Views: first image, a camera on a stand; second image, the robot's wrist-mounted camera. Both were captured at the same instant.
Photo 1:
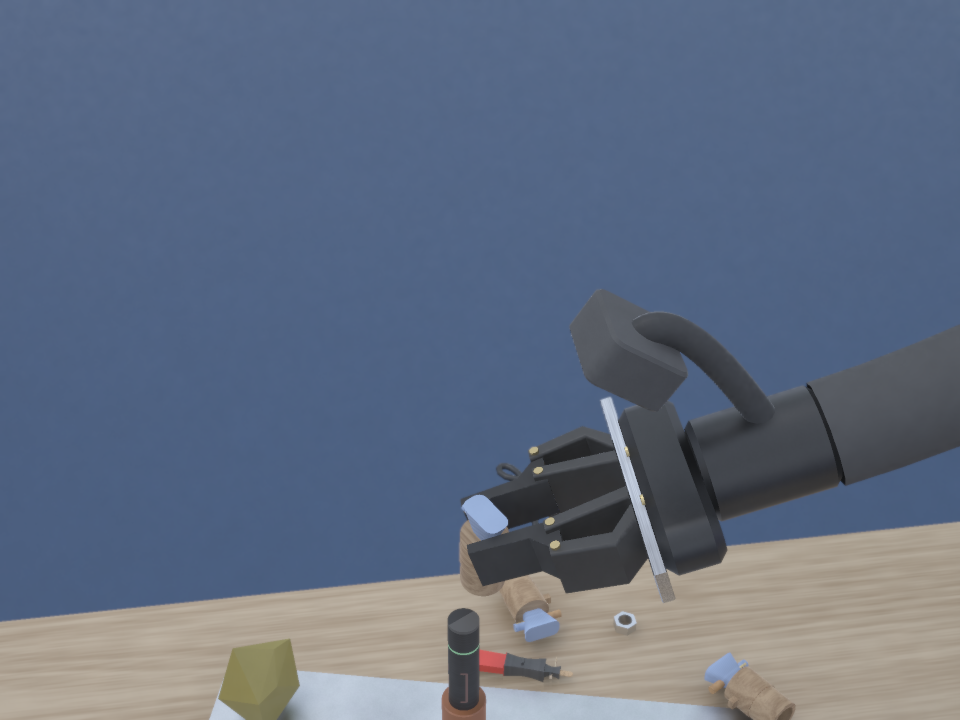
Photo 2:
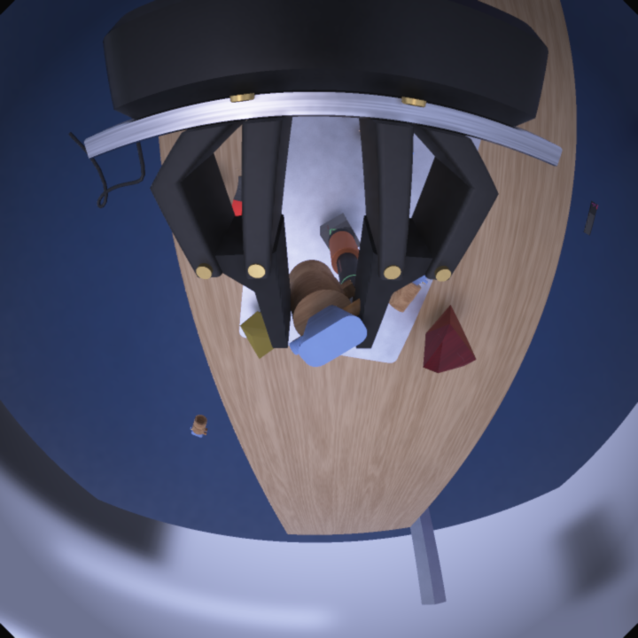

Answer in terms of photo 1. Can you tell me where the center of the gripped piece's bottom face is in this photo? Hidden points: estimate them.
x=482, y=577
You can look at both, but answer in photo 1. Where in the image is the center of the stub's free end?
x=463, y=620
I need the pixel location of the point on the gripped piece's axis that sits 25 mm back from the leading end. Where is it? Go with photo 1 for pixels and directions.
x=484, y=546
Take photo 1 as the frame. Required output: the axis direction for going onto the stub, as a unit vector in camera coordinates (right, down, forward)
[0.00, 0.82, 0.58]
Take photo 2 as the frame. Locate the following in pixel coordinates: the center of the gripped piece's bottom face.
x=310, y=281
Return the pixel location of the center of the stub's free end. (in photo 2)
x=357, y=300
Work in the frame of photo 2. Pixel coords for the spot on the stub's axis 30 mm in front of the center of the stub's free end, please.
x=366, y=333
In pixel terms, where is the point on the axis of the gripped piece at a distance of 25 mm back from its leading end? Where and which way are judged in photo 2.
x=319, y=305
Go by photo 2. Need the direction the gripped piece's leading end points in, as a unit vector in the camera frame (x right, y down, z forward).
[-0.17, -0.52, 0.84]
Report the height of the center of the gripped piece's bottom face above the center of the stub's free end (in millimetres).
3
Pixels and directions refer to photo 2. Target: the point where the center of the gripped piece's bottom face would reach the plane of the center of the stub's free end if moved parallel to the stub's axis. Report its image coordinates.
x=310, y=278
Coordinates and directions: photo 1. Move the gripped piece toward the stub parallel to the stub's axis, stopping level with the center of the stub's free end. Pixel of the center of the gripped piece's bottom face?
x=482, y=581
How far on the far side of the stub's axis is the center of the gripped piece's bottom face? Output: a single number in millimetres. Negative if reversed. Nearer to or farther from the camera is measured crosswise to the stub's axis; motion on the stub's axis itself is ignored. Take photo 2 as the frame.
-15
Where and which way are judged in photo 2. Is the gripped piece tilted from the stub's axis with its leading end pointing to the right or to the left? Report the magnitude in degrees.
10 deg left
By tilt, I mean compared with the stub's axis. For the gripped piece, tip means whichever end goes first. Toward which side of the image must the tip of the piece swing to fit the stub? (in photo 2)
Right
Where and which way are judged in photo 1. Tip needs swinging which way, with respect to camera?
Toward the camera.
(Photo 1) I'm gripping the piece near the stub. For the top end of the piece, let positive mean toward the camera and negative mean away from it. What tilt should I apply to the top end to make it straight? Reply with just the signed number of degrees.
-10
